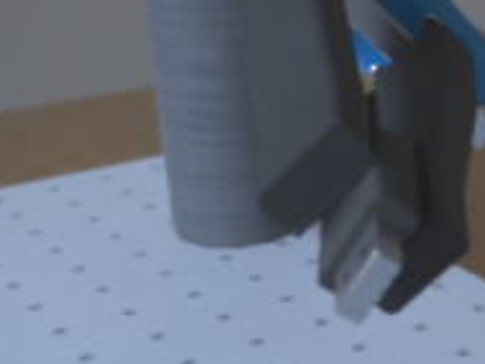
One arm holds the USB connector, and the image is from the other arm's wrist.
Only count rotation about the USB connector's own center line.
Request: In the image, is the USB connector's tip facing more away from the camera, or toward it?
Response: toward
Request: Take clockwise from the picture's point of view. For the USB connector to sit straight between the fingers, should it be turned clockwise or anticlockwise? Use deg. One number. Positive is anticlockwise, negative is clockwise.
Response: -14
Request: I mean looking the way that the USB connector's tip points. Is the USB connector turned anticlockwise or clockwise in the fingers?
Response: clockwise
